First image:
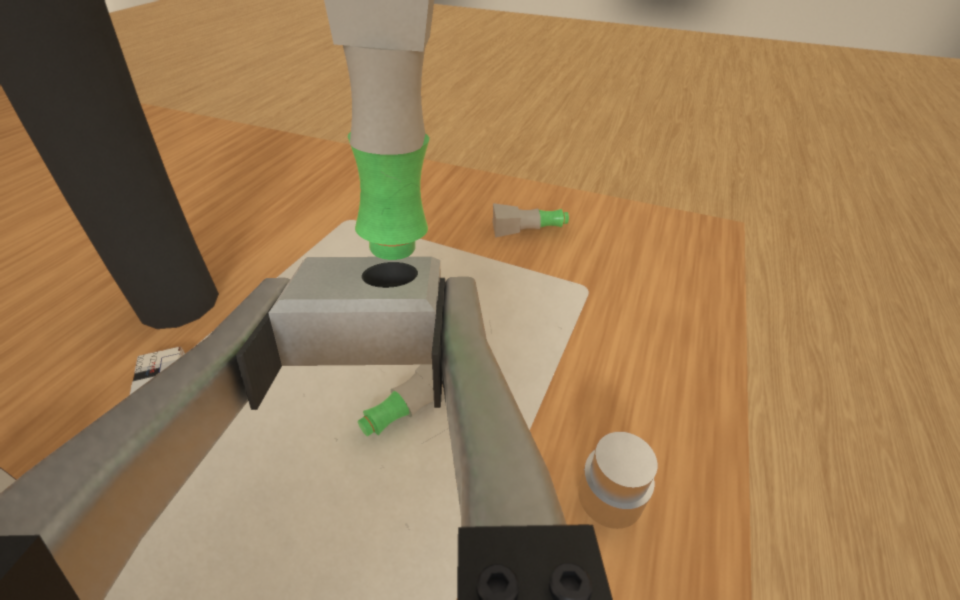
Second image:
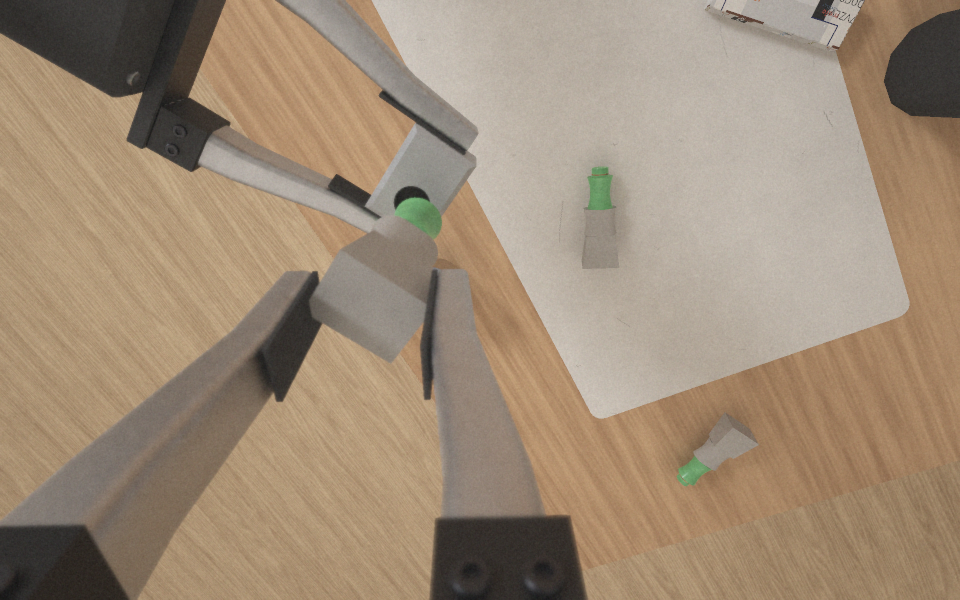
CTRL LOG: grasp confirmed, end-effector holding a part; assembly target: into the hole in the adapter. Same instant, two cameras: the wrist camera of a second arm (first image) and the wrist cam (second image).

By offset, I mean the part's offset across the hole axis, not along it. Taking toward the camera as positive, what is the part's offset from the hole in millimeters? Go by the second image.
-1.8 mm
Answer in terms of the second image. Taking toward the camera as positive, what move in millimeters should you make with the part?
1.8 mm
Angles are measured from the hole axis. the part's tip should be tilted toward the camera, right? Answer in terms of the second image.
no
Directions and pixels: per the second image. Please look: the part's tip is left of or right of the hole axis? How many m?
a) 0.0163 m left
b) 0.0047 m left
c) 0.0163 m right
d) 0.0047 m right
d
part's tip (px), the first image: (392, 248)
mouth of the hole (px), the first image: (389, 274)
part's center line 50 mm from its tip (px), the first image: (385, 33)
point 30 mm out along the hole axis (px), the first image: (378, 156)
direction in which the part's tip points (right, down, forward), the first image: [-0.08, 0.82, 0.57]
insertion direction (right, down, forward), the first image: [-0.01, 0.86, 0.51]
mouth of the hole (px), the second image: (412, 203)
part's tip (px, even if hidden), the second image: (421, 215)
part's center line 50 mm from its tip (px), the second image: (389, 271)
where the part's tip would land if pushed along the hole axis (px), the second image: (422, 211)
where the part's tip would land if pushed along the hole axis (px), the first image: (394, 265)
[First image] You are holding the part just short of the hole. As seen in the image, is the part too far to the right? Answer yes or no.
Yes
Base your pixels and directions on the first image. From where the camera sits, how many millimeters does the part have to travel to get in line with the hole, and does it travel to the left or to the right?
1.3 mm, to the left
